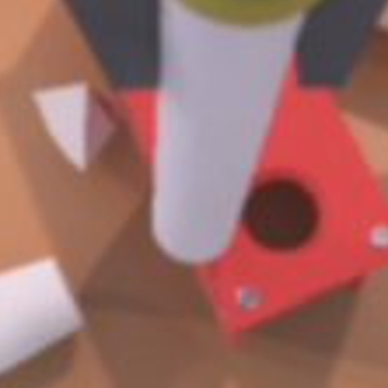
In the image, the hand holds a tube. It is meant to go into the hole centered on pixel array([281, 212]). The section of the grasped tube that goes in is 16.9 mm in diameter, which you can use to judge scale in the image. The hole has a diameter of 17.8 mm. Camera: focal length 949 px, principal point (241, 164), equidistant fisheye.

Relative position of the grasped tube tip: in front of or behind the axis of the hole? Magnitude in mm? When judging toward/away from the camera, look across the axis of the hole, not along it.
in front, 7.4 mm
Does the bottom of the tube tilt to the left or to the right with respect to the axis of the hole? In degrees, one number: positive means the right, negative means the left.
-4
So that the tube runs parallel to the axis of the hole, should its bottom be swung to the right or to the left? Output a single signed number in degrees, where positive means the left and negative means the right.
-4
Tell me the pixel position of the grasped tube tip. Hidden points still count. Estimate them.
(193, 225)
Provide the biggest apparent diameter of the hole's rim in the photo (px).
80 px
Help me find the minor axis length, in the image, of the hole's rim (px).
75 px
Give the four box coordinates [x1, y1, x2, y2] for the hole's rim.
[241, 174, 320, 250]
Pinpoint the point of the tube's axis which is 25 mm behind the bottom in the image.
(199, 188)
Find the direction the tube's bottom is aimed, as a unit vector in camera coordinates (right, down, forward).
[-0.10, 0.34, 0.94]
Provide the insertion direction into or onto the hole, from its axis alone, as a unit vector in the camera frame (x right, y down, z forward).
[-0.03, 0.34, 0.94]
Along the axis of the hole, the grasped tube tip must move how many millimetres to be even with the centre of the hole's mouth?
Can't tell exactly from this far: roughly 0 to 20 mm. A closer look would help.
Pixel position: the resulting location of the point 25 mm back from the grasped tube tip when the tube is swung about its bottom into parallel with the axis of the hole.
(191, 188)
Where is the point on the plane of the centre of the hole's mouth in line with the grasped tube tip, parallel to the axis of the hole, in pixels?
(194, 235)
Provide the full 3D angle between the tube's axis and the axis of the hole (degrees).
4°
